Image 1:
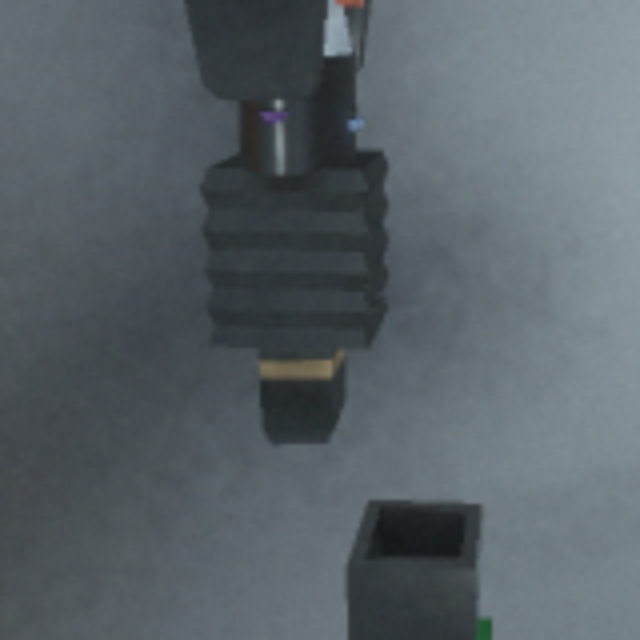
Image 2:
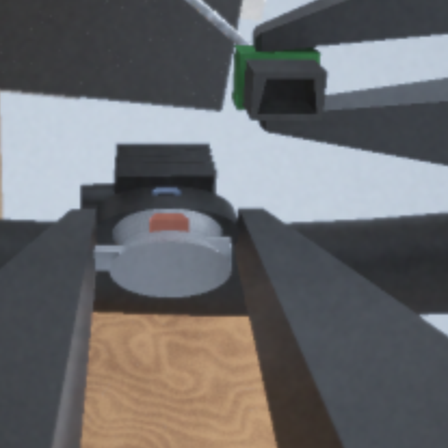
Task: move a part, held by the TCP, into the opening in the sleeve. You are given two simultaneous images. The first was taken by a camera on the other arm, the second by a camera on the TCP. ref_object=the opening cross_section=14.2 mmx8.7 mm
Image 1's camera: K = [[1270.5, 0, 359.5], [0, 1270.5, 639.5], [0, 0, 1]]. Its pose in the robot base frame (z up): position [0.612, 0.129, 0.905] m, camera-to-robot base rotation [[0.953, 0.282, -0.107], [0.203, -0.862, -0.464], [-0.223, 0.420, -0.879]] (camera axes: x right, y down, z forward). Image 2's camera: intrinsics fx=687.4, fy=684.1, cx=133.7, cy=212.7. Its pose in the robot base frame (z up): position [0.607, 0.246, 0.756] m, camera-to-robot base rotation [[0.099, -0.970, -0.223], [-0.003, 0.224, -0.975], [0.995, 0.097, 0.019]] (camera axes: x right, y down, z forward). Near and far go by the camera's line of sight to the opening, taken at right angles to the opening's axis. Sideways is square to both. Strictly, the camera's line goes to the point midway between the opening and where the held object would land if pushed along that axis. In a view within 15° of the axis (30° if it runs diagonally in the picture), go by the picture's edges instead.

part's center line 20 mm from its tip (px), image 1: (302, 257)
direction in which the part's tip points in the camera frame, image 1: [0.01, 0.89, 0.45]
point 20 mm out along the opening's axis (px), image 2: (307, 122)
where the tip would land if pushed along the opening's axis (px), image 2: (160, 159)
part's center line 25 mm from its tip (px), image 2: (164, 201)
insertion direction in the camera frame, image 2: [0.00, -0.42, 0.91]
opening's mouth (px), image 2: (288, 96)
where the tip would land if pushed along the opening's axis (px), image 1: (306, 433)
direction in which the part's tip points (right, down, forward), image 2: [0.00, -0.42, 0.91]
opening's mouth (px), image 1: (418, 532)
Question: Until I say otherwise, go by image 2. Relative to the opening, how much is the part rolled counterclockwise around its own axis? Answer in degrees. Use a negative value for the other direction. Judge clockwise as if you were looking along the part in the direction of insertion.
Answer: 0.0
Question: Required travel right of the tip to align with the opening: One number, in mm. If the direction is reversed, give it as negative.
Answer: 34
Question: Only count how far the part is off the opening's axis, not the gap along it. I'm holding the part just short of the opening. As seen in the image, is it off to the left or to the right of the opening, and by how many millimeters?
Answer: To the left, 34 mm
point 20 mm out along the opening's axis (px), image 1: (422, 322)
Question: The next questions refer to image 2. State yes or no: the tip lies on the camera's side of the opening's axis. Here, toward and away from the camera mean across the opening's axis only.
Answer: no
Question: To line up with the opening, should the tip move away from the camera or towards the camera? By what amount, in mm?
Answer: 4 mm towards
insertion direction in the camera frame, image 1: [0.01, 0.89, 0.45]
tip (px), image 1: (306, 432)
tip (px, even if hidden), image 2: (160, 159)
